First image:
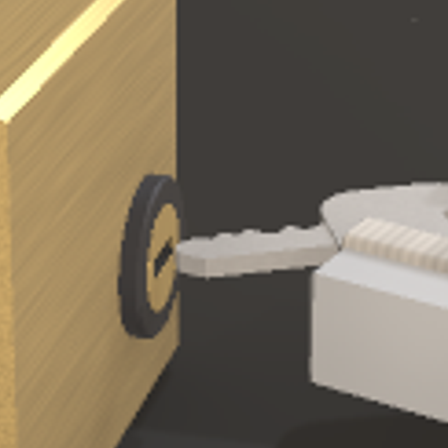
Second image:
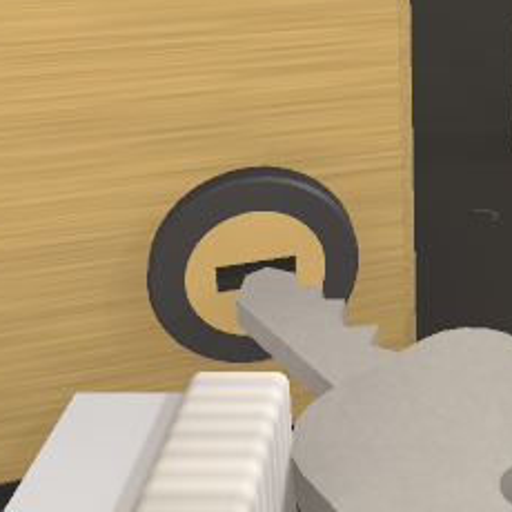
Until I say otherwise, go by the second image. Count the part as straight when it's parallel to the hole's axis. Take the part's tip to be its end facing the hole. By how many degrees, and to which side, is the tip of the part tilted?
26° to the left
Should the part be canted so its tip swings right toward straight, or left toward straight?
Right
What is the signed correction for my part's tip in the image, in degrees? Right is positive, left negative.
26°
